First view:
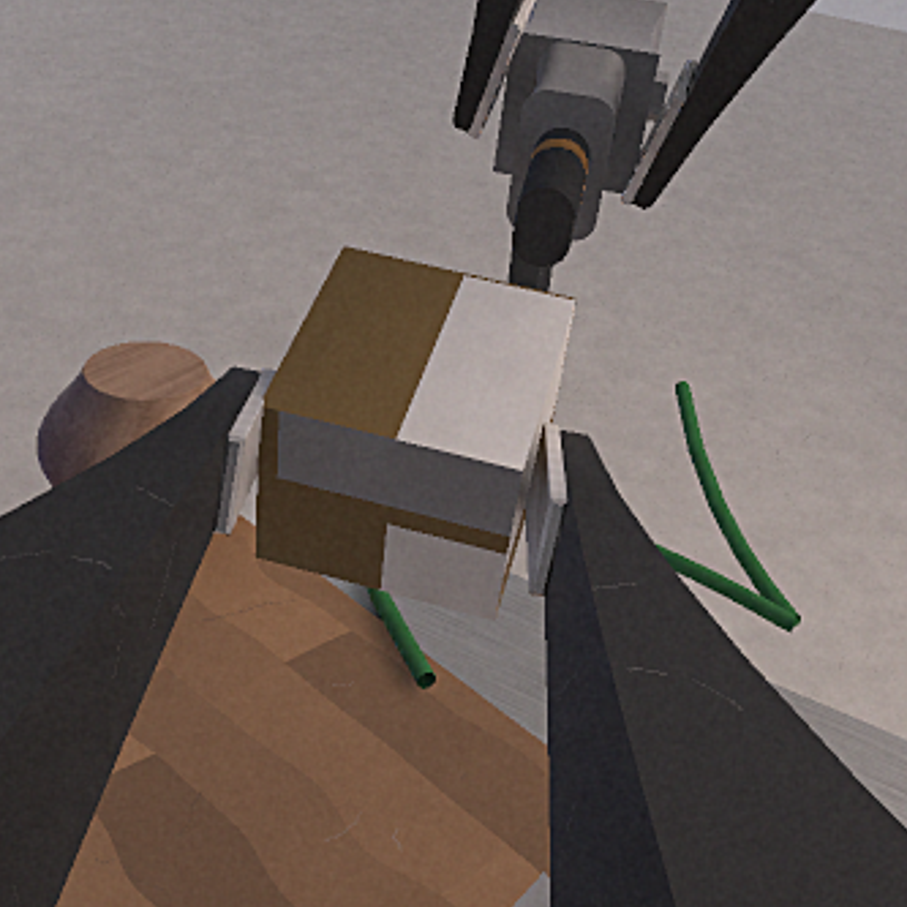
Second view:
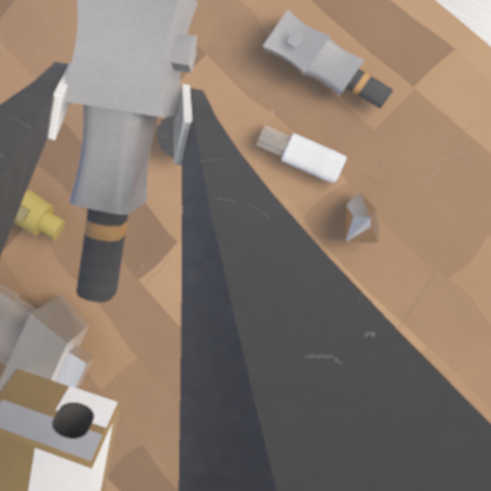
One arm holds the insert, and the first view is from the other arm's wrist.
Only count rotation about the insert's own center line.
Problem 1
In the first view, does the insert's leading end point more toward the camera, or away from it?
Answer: toward
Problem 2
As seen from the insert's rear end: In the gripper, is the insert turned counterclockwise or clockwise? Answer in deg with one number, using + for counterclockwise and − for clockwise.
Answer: -14
